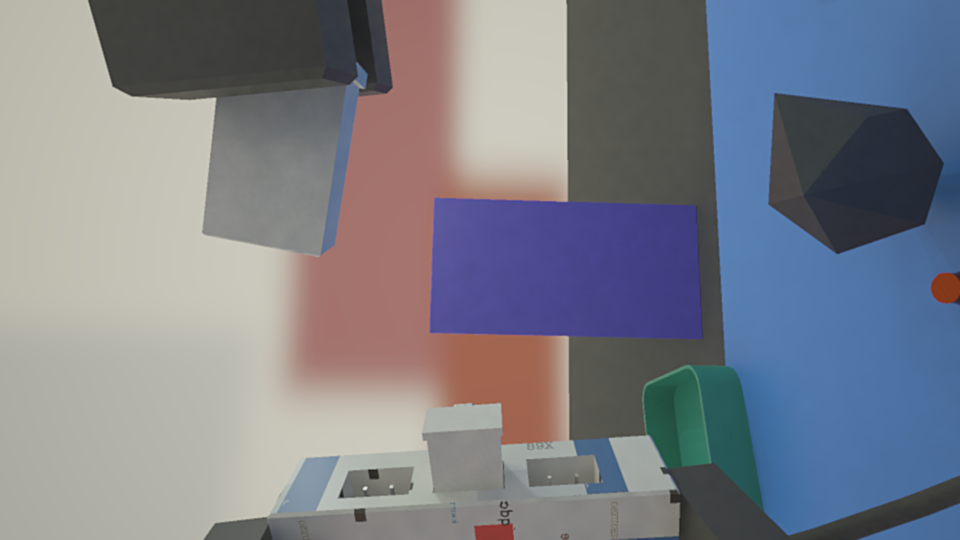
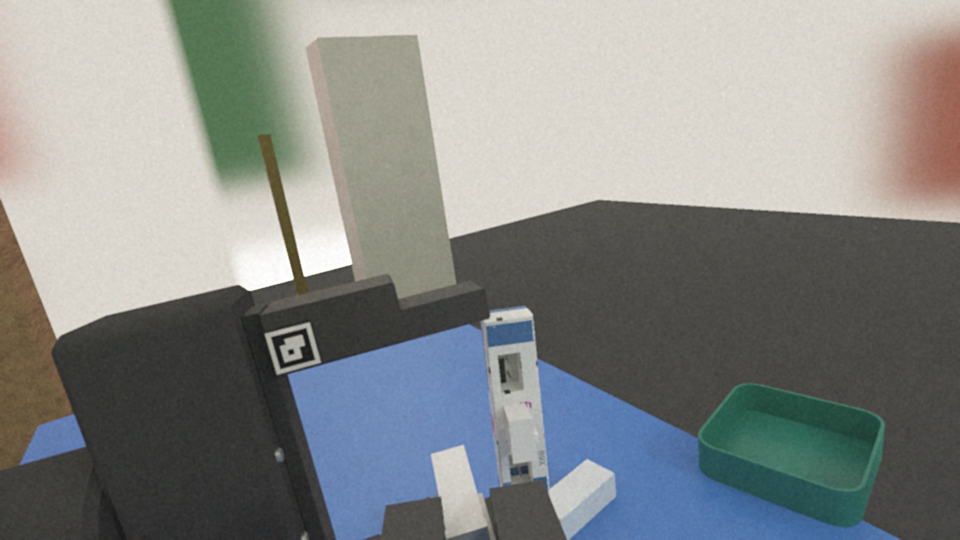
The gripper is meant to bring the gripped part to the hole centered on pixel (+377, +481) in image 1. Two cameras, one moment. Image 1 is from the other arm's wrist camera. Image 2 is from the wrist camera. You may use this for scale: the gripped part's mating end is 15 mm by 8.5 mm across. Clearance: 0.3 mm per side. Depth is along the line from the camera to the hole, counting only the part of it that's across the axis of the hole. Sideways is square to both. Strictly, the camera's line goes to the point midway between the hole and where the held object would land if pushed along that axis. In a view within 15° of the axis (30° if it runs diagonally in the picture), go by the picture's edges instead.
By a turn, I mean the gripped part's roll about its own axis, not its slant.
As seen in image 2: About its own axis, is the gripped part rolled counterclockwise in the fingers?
Yes

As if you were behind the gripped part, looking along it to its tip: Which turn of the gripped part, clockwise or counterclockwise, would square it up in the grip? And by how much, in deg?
4° clockwise
